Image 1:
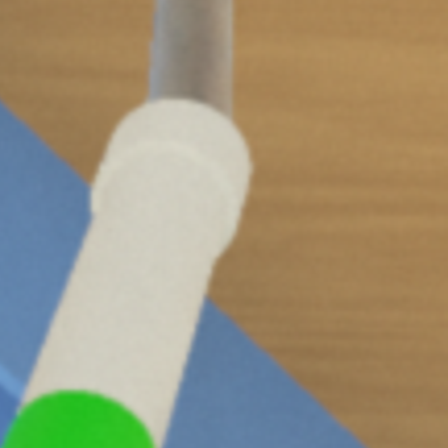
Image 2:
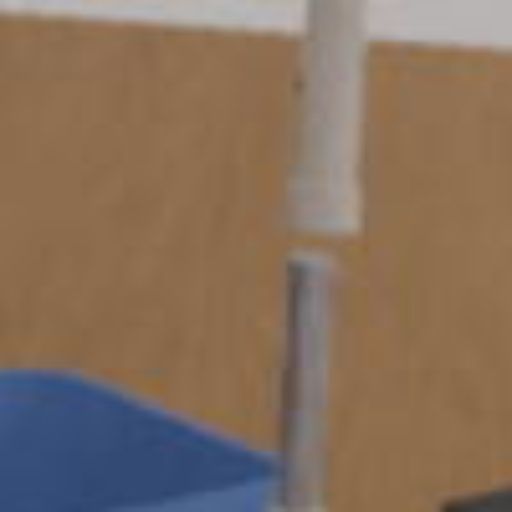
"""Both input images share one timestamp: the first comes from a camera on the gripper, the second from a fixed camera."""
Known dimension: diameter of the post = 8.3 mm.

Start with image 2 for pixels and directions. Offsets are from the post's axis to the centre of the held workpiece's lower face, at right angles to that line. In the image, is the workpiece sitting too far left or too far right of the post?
Right

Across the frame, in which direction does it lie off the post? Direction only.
right

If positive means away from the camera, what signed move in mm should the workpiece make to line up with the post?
-0.8 mm

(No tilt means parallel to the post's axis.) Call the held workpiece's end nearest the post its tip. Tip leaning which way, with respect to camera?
Toward the camera.

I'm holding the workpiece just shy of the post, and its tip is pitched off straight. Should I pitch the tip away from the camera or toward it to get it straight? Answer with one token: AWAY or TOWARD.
AWAY

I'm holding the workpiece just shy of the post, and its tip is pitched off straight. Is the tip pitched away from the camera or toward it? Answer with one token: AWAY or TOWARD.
TOWARD
